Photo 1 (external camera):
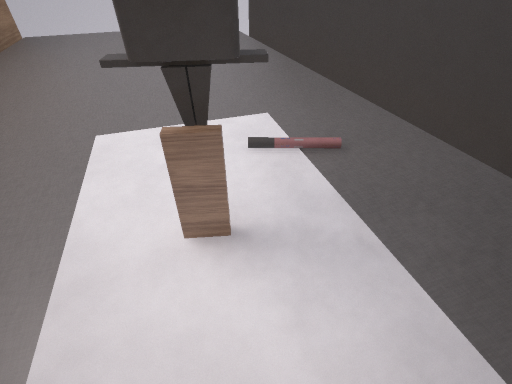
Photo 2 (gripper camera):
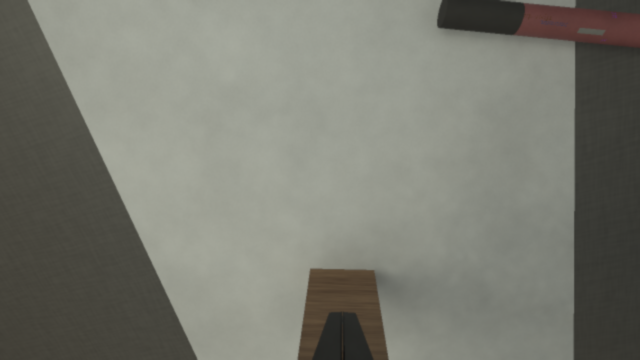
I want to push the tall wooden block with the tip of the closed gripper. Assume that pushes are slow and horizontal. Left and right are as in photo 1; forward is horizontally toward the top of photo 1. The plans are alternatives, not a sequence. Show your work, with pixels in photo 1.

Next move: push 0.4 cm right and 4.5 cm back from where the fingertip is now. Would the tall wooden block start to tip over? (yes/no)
Center of mass: [200, 187]
Path: [199, 143] to [196, 169]
The push is 8.4 cm up, and the edge of the base is 0.7 cm past the center of mass.
Tipping takes table friction over about 0.1, and most tables have more.
Answer: yes

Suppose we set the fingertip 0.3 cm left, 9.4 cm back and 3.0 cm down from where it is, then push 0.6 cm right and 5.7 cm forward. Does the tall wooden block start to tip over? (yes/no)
Center of mass: [200, 187]
Path: [182, 235] to [201, 190]
The push is 5.4 cm up, and the edge of the base is 0.7 cm past the center of mass.
Tipping takes table friction over about 0.1, and most tables have more.
Answer: yes
